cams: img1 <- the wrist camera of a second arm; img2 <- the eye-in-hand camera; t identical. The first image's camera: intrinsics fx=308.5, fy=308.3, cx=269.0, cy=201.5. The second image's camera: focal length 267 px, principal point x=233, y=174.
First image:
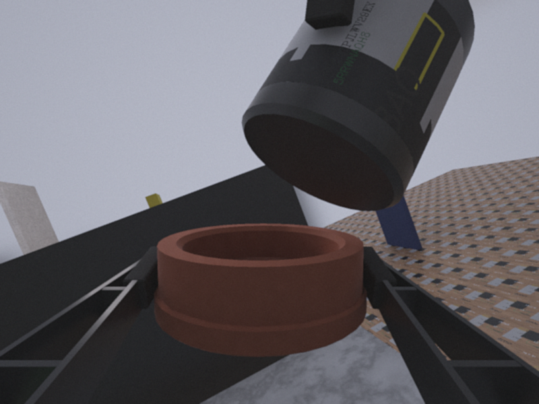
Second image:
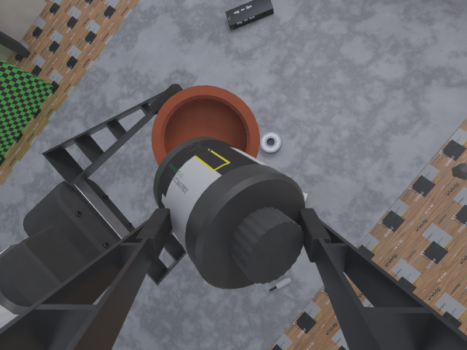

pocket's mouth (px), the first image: x=261, y=238
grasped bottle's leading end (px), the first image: x=313, y=169
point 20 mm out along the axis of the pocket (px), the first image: x=261, y=185
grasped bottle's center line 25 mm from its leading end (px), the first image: x=346, y=109
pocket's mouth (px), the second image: x=205, y=141
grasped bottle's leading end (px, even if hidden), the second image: x=199, y=181
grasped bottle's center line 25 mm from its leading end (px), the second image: x=218, y=199
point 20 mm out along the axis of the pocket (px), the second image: x=200, y=143
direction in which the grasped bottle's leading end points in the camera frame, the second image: [-0.51, -0.36, 0.78]
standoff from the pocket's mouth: 25.8 mm
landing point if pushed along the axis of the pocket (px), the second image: x=205, y=173
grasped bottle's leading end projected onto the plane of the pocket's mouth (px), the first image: x=312, y=246
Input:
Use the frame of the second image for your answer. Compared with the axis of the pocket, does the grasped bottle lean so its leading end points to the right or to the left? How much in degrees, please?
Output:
32° left
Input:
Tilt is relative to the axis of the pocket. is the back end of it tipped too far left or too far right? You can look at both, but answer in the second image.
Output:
right
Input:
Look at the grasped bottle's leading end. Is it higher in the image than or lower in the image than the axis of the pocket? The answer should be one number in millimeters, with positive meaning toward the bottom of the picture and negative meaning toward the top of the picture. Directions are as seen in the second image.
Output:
+22.3
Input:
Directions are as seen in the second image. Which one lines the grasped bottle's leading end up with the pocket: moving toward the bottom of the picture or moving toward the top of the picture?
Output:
up
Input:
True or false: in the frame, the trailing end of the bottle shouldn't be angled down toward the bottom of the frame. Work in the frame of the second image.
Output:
True
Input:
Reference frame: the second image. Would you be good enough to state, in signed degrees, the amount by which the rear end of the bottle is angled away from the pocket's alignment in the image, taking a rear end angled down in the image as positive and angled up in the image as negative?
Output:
+12°
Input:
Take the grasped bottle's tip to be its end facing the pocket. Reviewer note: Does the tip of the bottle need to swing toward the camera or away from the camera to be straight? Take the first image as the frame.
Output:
The tip needs to swing 21° away from the camera.
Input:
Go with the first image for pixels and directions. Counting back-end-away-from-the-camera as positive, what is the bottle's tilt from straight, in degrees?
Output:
21 degrees
